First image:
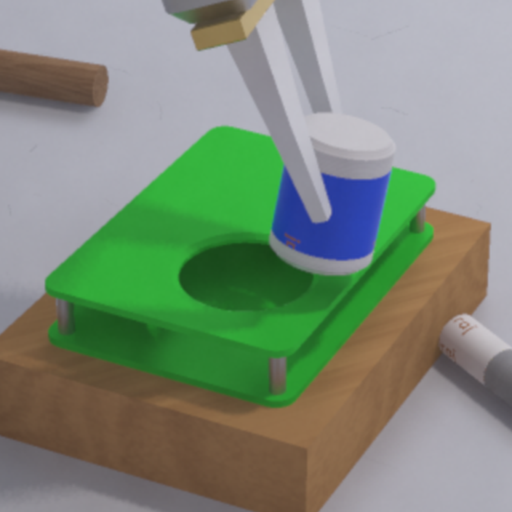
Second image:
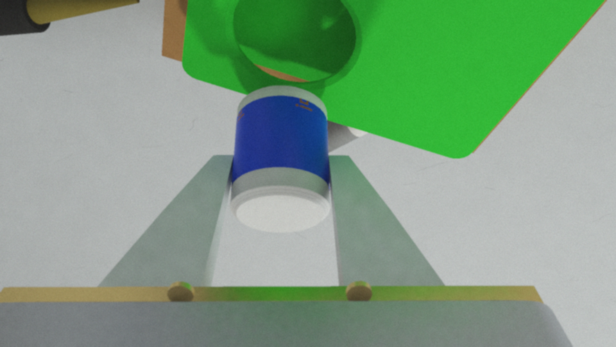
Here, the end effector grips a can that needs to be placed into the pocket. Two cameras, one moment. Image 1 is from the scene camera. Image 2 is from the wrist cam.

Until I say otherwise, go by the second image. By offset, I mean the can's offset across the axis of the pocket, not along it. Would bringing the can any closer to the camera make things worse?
No
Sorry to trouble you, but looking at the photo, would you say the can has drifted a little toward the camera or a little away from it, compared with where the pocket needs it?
away
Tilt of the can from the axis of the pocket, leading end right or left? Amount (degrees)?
10 deg left
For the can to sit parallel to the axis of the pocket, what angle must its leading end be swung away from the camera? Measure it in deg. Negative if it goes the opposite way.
7
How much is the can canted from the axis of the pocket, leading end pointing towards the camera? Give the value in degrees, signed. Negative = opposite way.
7
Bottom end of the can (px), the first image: [319, 254]
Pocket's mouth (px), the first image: [245, 271]
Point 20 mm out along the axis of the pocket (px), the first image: [245, 212]
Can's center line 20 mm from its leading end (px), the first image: [332, 192]
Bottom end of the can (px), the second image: [282, 110]
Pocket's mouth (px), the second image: [292, 38]
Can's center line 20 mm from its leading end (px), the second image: [281, 161]
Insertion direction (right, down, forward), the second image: [0.14, -0.77, 0.62]
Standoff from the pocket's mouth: 9.7 mm
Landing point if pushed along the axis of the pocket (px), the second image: [287, 90]
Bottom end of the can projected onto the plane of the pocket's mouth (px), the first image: [319, 283]
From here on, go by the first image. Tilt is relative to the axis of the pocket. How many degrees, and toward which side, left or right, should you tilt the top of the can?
10 degrees, left
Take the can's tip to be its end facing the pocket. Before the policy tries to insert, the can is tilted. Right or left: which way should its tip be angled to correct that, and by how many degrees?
Right, 10 degrees
